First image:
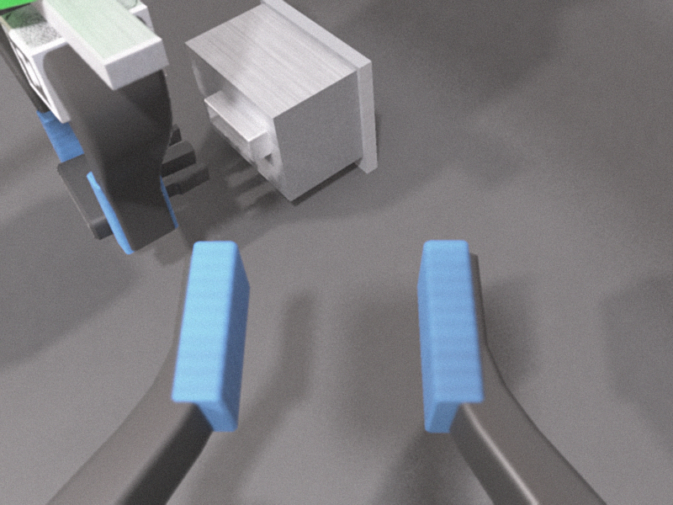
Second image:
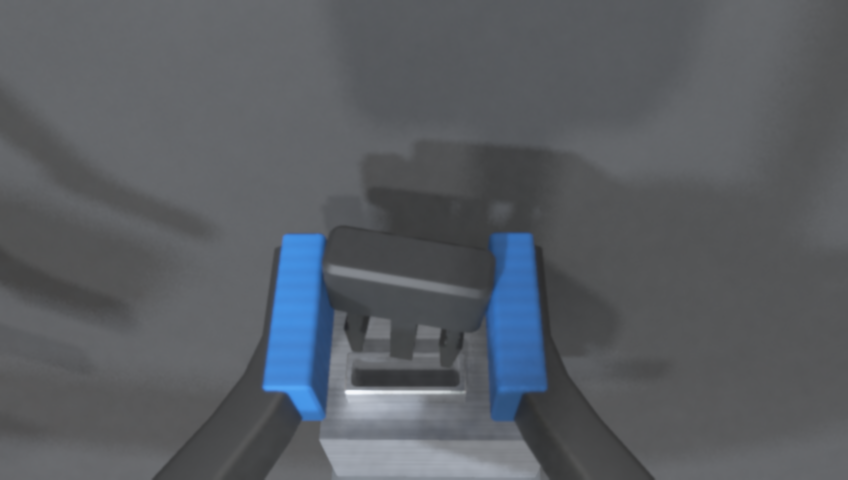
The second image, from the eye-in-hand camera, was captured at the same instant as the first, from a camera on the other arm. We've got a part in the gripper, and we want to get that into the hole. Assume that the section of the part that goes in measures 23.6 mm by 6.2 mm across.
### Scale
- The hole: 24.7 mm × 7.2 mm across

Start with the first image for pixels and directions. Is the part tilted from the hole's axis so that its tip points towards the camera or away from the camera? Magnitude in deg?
0.5° towards
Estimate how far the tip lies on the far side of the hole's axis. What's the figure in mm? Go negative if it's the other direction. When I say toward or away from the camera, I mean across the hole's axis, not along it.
0
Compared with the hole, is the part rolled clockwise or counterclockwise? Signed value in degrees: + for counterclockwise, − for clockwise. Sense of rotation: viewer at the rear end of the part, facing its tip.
-8.7
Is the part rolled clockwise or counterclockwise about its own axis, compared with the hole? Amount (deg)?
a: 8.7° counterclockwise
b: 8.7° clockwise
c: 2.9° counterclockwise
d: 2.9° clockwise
b
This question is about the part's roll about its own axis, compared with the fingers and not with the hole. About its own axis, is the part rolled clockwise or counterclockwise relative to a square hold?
Clockwise
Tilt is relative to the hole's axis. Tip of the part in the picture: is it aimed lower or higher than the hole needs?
lower
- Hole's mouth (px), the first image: [228, 130]
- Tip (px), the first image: [192, 151]
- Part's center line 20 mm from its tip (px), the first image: [134, 177]
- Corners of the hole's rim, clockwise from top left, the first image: [206, 103], [247, 141], [251, 158], [211, 120]
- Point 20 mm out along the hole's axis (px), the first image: [175, 161]
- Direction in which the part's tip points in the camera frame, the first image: [0.83, -0.45, 0.34]
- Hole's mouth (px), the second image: [405, 371]
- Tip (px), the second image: [403, 346]
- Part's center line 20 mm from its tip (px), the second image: [406, 306]
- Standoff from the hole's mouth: 13 mm
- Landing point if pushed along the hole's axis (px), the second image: [405, 371]
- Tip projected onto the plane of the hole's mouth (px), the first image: [228, 131]
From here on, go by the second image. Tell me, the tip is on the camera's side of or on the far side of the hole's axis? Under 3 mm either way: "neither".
neither
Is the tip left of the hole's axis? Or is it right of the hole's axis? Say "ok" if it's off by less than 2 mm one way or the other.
ok
